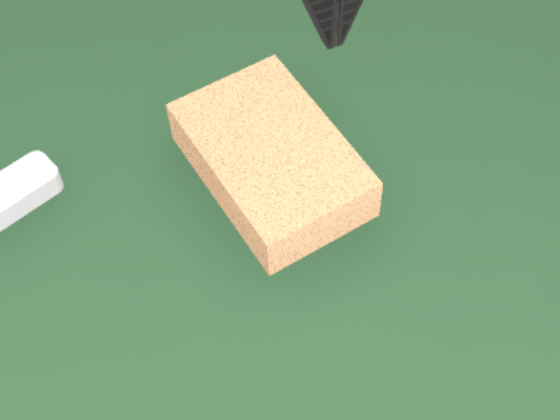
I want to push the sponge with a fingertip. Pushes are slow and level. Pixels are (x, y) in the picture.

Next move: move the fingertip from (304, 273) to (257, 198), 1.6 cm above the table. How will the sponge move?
It slides, and turns clockwise by about 15° (seen from above).
